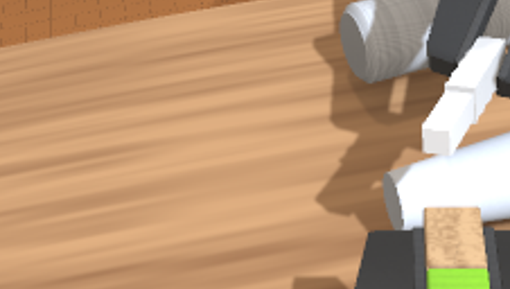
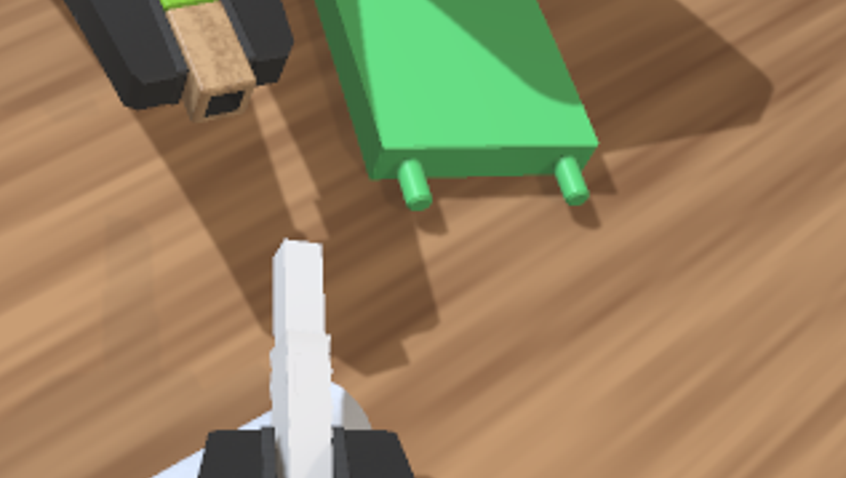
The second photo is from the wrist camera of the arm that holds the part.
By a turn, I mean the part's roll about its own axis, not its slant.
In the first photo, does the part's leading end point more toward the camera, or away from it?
toward
